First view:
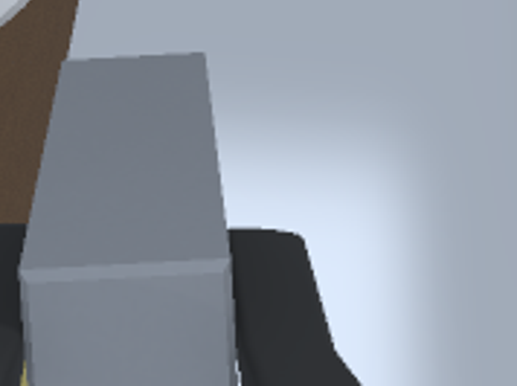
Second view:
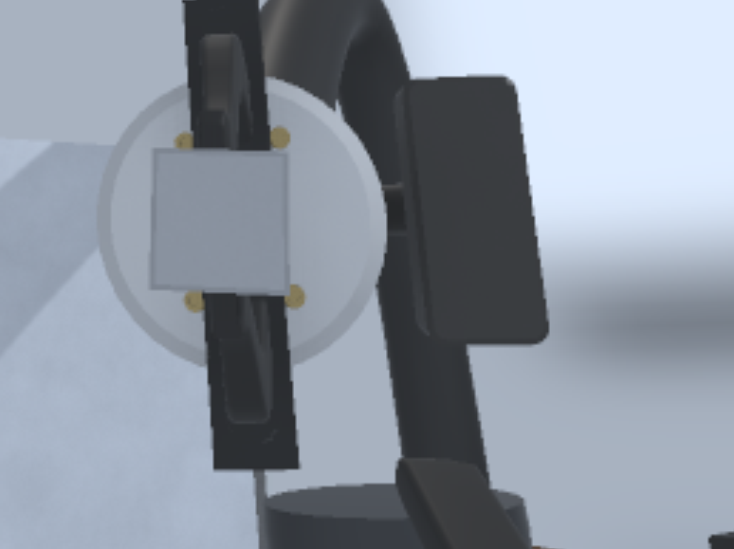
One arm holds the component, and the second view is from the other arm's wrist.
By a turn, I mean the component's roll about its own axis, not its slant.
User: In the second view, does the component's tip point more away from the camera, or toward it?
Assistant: toward
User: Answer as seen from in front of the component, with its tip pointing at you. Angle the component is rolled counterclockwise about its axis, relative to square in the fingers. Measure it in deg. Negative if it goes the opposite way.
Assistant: -5
